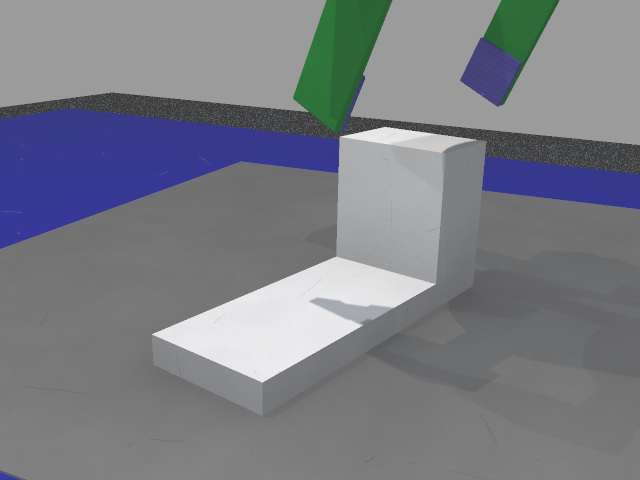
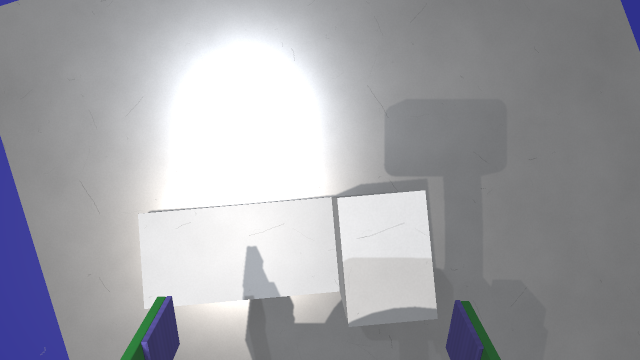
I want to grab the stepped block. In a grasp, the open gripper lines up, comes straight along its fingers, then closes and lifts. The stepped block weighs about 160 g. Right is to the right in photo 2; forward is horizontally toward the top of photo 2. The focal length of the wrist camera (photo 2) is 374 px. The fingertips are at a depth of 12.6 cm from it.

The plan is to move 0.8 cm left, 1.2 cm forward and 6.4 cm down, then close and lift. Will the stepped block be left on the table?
Yes.
